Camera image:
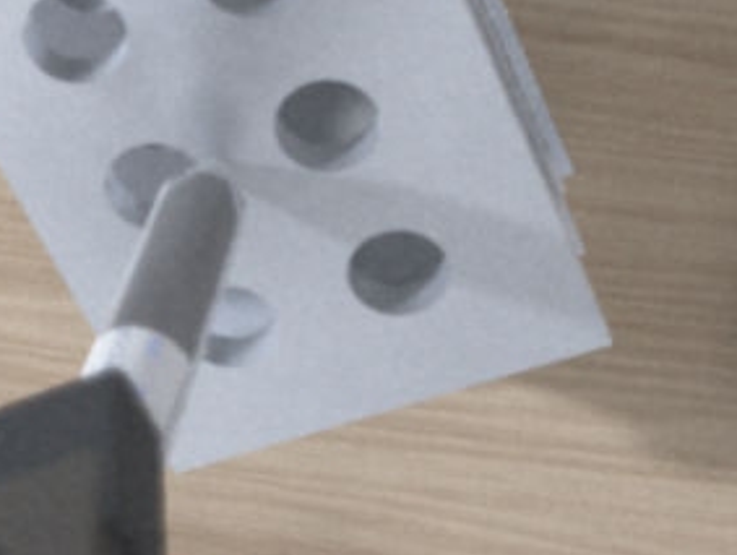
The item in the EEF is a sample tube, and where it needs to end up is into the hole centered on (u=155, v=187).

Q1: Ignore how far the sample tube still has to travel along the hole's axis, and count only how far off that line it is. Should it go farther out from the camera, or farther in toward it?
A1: Farther out from the camera, 3.7 mm.
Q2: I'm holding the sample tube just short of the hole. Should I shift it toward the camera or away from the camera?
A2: I should shift it away from the camera.
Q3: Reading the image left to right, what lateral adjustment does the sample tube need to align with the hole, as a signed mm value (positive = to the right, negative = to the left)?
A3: -6.9 mm
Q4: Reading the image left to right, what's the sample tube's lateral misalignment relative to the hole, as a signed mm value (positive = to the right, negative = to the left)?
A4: +6.9 mm
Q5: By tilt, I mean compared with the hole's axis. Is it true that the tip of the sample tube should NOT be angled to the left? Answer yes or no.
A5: no
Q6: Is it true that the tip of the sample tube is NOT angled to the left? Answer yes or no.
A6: yes
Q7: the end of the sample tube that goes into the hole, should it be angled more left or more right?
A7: left
